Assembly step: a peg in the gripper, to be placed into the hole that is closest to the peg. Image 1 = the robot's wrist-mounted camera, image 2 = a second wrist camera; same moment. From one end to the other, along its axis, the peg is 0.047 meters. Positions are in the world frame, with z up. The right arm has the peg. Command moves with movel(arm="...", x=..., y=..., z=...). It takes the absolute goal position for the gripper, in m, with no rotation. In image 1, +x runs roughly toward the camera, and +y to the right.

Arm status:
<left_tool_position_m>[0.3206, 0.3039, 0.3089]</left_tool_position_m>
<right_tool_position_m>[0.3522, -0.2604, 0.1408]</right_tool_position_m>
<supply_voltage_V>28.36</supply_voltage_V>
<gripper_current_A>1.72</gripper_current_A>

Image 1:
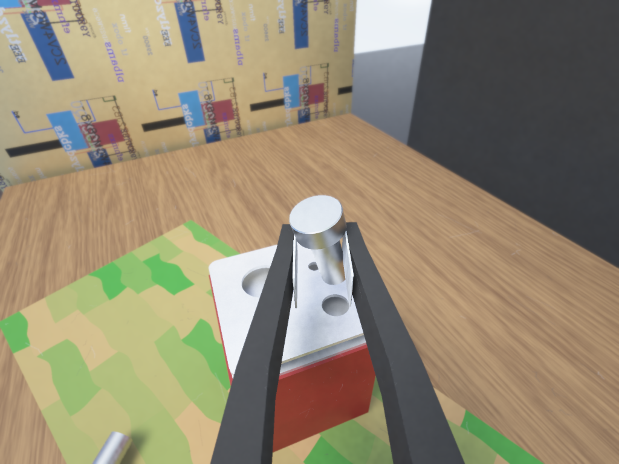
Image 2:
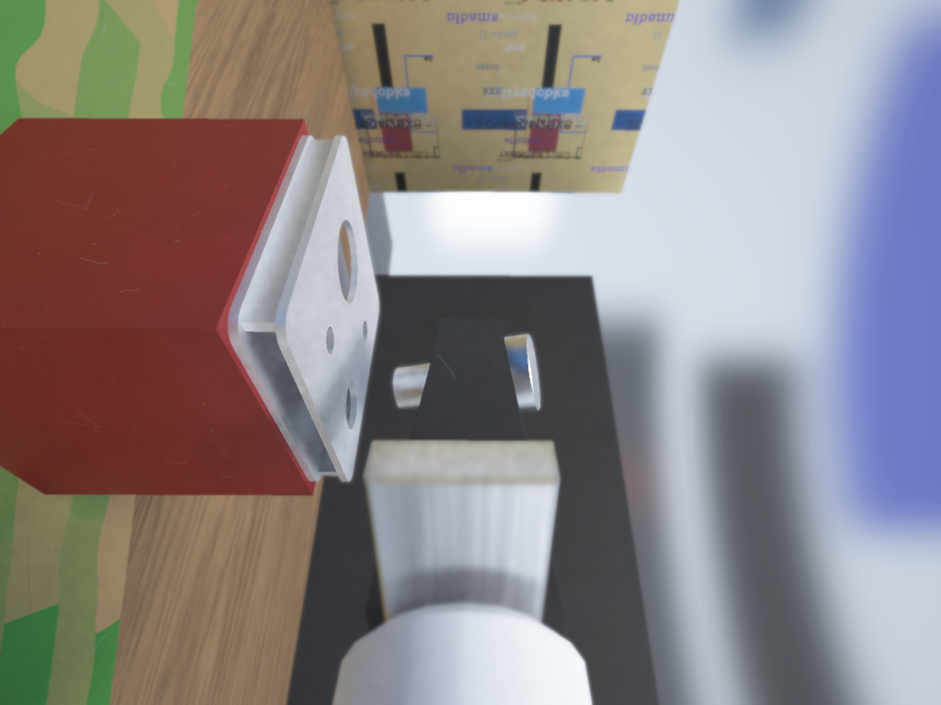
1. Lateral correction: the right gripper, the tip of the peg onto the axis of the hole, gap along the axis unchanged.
movel(arm="right", x=0.3617, y=-0.2592, z=0.1408)
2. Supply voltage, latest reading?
28.36 V
